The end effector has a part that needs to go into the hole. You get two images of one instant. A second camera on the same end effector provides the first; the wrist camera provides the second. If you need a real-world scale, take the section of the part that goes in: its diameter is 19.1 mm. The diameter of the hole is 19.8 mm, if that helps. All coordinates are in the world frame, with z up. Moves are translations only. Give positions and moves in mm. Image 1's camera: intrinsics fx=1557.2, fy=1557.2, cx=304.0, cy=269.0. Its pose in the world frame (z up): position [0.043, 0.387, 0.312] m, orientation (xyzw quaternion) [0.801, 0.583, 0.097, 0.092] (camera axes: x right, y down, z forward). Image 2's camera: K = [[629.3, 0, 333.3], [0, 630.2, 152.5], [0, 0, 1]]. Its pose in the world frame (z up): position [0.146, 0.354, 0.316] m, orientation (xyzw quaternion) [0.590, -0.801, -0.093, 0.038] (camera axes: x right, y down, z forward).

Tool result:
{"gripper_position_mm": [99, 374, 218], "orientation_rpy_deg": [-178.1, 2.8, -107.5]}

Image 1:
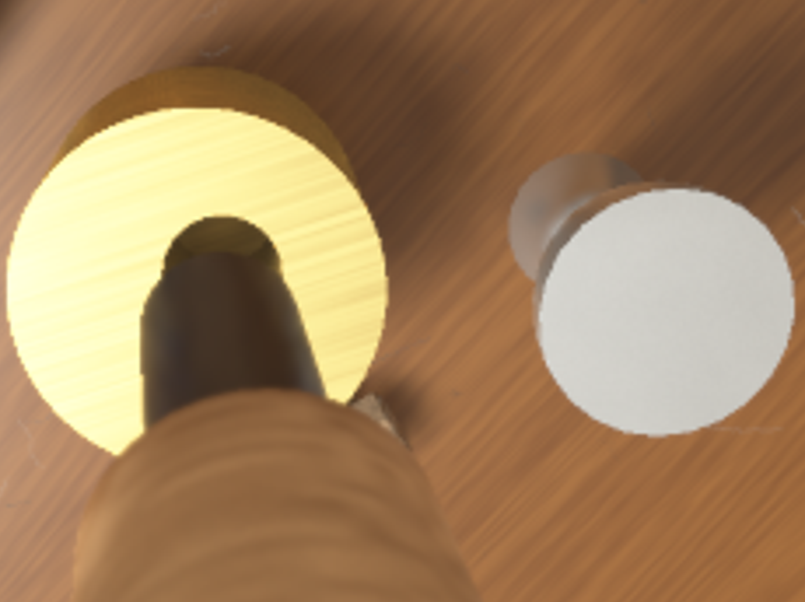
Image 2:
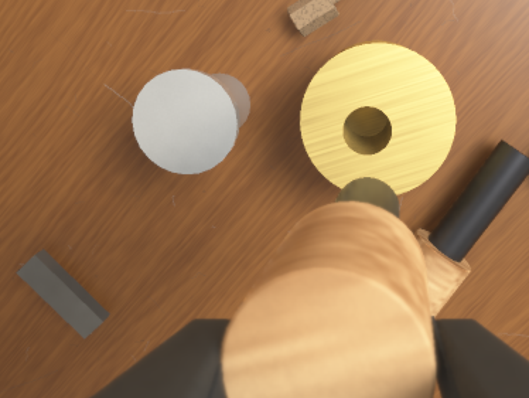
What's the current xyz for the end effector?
[99, 374, 218]

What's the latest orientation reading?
[-178.1, 2.8, -107.5]

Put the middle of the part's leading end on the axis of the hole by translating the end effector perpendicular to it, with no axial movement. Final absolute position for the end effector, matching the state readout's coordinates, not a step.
[111, 370, 218]

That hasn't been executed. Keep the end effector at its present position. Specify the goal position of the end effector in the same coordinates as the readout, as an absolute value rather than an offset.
[99, 374, 218]
